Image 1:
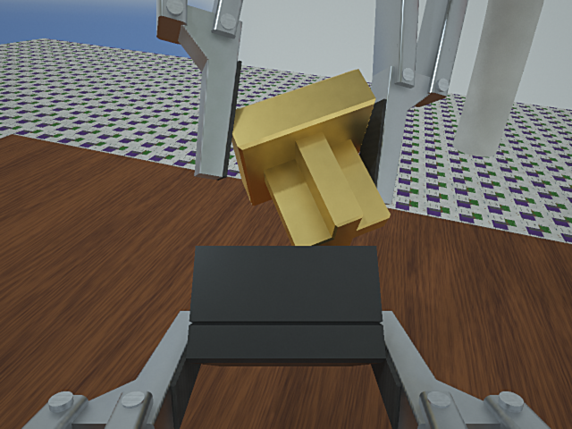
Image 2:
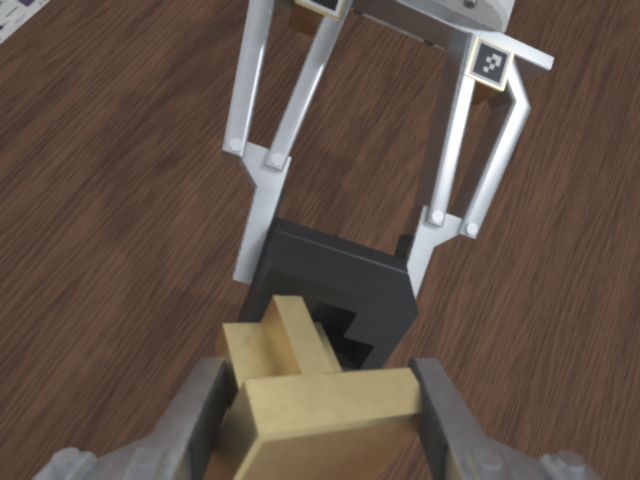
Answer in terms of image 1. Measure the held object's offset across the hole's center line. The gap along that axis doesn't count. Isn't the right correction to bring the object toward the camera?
No

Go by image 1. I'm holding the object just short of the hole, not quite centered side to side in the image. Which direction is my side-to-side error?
Rightward.

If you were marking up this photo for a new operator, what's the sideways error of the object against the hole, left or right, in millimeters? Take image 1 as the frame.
Right, 19.6 mm

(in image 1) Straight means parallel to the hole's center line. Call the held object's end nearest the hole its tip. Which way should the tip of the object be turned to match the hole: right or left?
Left

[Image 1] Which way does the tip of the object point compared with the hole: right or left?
Right
